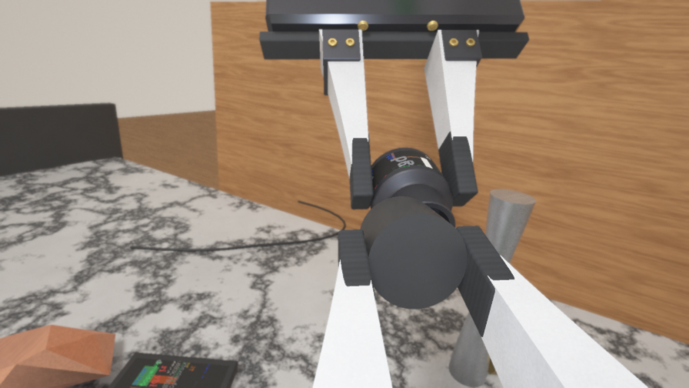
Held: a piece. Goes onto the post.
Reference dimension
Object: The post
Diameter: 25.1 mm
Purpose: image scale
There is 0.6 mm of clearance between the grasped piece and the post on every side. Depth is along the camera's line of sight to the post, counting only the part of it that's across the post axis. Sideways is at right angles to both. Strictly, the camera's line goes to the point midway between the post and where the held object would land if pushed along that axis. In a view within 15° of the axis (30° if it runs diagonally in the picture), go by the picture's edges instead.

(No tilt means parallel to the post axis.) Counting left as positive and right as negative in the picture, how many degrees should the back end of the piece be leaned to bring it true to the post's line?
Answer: 7°
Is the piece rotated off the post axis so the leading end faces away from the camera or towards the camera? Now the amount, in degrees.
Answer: away, 15 degrees
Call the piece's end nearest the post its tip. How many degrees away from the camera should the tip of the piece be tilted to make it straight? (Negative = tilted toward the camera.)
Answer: -15°
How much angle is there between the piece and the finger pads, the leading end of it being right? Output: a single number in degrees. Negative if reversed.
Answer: 0
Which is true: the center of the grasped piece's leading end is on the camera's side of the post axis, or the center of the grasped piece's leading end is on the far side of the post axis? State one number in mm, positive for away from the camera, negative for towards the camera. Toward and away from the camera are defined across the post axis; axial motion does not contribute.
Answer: -5
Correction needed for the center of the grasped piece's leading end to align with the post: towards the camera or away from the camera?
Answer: away
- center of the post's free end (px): [423, 230]
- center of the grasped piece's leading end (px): [399, 236]
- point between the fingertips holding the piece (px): [407, 250]
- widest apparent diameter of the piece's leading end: 82 px
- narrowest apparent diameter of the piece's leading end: 76 px
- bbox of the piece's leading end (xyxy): [359, 196, 439, 274]
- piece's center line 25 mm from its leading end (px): [417, 262]
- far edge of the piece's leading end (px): [414, 270]
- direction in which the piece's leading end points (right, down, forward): [-0.07, -0.20, 0.98]
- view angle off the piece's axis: 22 degrees
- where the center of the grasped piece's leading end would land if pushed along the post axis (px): [397, 229]
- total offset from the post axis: 10 mm
